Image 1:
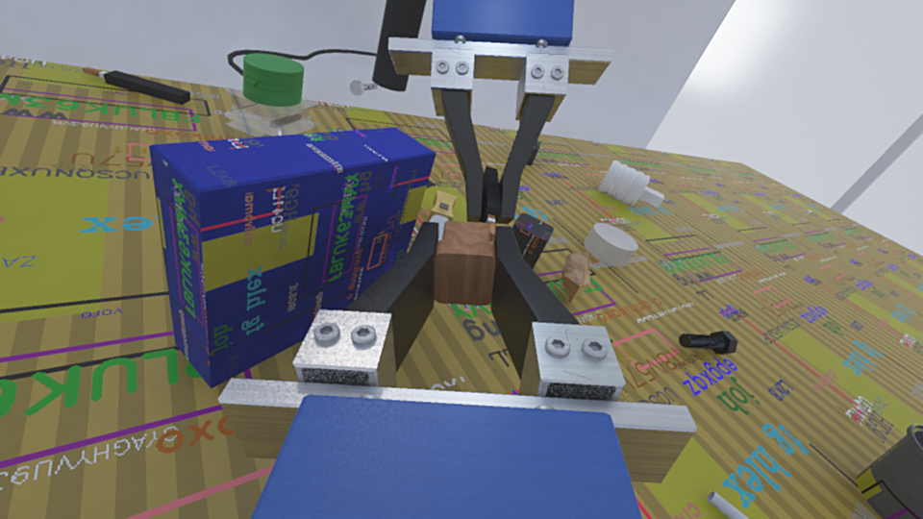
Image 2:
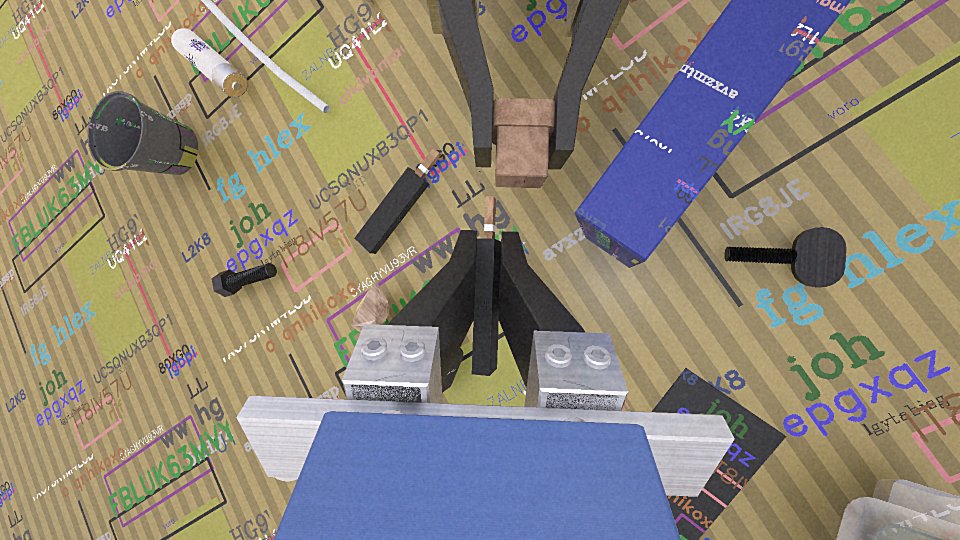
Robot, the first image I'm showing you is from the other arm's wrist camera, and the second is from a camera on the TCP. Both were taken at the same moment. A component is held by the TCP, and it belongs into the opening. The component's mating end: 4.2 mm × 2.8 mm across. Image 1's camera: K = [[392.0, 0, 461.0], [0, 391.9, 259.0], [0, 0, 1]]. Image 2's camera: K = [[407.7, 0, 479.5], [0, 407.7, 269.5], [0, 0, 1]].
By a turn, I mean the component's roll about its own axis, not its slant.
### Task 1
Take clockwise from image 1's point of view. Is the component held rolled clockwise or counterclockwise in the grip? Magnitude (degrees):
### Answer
Clockwise, 13 degrees

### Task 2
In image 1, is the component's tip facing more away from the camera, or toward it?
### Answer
Toward

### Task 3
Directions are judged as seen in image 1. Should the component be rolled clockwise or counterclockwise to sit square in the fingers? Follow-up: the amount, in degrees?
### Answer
Counterclockwise, 13 degrees

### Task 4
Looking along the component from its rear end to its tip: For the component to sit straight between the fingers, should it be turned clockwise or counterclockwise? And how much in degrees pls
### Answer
Clockwise, 13 degrees
